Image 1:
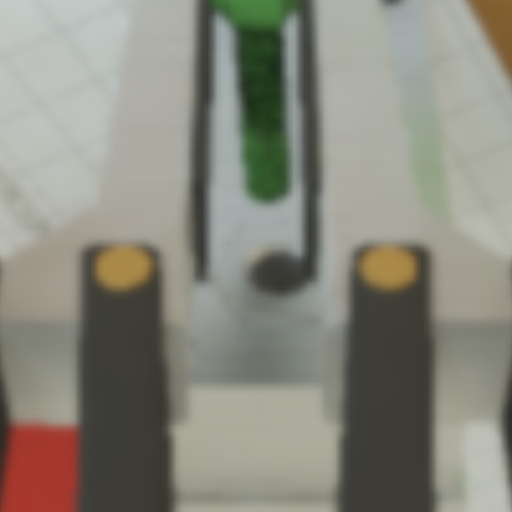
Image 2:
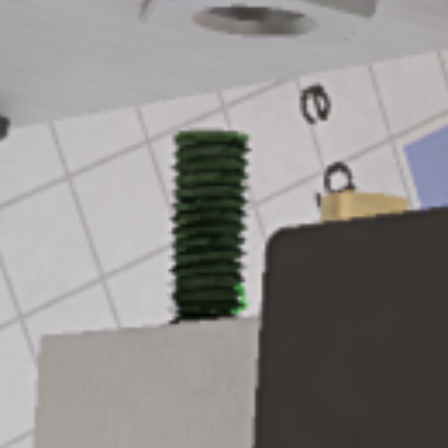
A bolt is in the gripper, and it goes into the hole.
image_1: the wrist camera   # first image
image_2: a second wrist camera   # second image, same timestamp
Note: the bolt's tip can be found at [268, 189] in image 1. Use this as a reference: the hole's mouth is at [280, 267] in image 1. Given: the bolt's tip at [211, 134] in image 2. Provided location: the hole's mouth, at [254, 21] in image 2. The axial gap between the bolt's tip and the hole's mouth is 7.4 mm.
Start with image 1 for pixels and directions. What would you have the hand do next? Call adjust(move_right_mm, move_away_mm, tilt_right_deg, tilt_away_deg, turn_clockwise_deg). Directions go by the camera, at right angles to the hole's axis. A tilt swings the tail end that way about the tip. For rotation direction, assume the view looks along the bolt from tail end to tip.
adjust(1.5, -5.9, 3, 0, 0)
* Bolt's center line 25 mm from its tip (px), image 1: [258, 21]
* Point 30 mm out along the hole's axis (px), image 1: [283, 72]
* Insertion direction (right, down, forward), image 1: [0.00, 0.78, 0.62]
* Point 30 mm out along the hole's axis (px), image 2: [226, 438]
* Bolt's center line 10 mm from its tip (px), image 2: [207, 269]
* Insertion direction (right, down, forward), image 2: [0.07, -1.00, 0.03]
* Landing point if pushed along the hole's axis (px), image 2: [218, 36]
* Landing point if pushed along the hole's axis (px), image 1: [267, 232]

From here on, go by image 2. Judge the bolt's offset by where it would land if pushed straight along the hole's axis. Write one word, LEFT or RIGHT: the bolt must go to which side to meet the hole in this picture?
RIGHT

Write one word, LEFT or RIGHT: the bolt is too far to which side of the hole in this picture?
LEFT
